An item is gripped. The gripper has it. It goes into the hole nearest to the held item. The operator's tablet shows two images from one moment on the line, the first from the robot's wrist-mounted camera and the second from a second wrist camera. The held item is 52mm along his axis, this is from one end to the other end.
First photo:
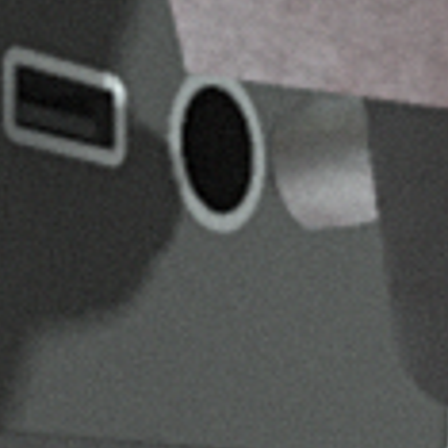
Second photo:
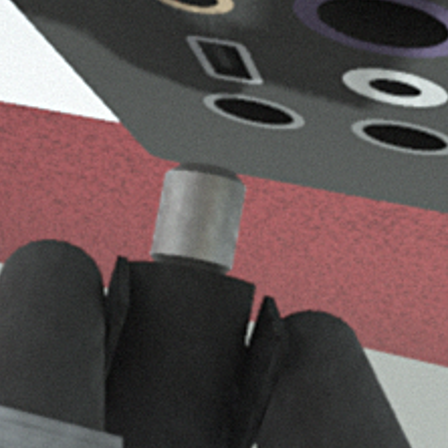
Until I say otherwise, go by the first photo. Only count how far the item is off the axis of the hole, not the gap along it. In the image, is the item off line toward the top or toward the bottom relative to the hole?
Toward the bottom

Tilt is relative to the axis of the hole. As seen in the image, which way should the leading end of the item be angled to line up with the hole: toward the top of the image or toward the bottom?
top

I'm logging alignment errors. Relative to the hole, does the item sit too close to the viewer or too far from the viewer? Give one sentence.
It sits too close to the viewer.

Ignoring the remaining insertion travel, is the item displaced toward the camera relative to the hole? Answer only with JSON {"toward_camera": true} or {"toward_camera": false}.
{"toward_camera": true}

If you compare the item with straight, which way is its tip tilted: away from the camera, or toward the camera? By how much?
Toward the camera, 2 degrees

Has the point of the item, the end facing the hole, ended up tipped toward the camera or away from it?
Toward the camera

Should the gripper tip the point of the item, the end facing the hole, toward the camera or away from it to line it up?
Away from it
